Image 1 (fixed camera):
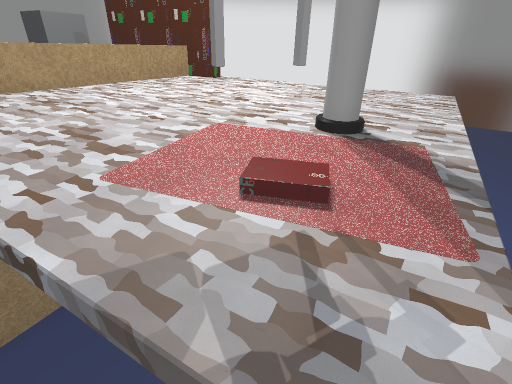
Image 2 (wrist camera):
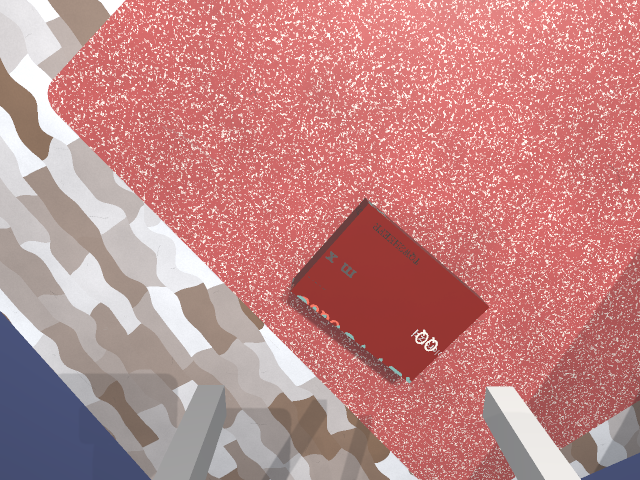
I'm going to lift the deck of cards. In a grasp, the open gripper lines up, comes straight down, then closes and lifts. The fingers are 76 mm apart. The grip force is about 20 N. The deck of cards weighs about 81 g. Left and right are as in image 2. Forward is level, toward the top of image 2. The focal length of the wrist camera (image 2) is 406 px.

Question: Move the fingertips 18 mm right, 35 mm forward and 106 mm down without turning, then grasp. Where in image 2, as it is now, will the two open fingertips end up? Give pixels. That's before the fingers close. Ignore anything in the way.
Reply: (302, 209) and (448, 209)

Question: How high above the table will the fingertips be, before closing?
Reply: 13 mm

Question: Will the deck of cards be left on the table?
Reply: Yes

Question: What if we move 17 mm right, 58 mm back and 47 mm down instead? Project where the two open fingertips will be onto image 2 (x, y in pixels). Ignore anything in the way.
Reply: (296, 441) and (467, 442)
